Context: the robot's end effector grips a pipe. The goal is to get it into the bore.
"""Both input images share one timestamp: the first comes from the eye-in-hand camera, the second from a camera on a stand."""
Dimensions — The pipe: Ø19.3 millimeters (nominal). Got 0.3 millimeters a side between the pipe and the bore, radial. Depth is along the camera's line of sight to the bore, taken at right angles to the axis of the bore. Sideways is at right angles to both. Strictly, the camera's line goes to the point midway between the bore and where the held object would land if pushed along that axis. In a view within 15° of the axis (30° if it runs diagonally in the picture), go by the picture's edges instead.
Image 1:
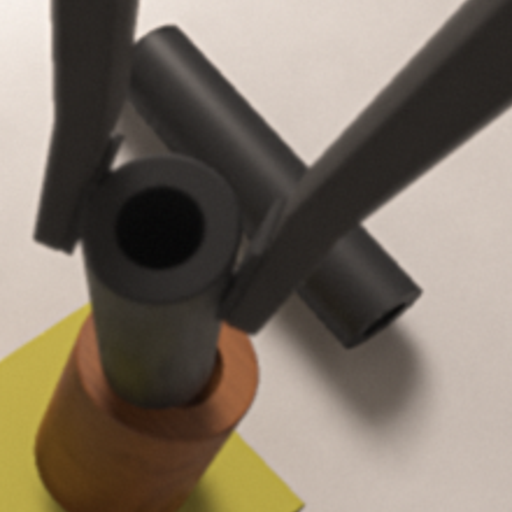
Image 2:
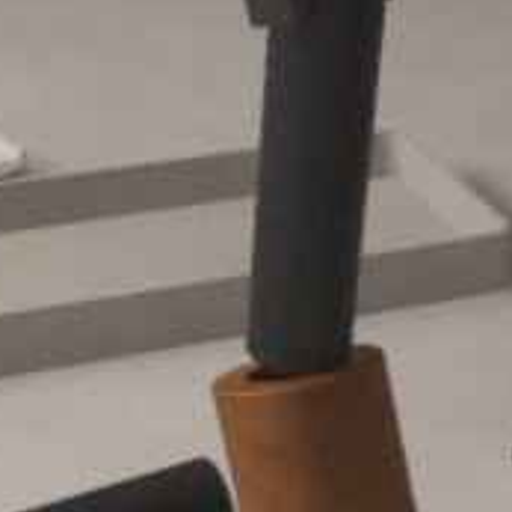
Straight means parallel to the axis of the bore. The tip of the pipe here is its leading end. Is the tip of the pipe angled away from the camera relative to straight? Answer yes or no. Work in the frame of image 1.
yes

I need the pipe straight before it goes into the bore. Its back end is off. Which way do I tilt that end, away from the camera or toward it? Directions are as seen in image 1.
Away from the camera.

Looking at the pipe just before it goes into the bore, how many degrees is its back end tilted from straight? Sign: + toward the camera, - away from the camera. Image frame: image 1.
+22.8°

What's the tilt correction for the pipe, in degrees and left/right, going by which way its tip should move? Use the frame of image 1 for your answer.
4.6° left

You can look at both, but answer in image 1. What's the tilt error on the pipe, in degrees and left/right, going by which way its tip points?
4.6° right

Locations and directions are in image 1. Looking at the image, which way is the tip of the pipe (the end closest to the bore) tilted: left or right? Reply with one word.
right

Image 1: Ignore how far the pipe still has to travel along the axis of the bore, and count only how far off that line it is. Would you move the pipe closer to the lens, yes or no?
No

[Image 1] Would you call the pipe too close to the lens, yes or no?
Yes

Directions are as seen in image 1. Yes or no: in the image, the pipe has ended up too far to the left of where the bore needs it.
Yes

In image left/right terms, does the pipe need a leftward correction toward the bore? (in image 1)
No
